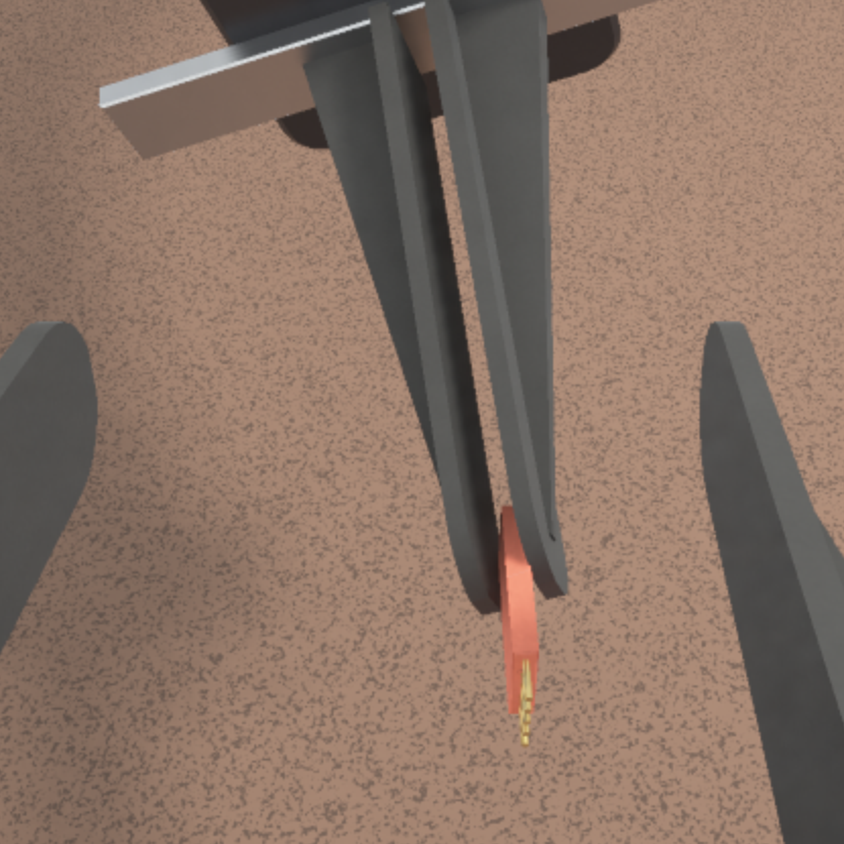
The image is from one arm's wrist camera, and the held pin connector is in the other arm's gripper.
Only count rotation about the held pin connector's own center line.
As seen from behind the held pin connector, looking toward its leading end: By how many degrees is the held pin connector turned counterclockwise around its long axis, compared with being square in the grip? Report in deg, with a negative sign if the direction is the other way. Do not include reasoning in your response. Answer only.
19.3
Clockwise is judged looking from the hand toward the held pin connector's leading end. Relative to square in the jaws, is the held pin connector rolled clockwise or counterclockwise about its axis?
counterclockwise
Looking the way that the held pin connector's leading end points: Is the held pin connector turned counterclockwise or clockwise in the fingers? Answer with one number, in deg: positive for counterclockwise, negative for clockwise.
19.3
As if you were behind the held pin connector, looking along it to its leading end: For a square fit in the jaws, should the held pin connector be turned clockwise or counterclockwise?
clockwise
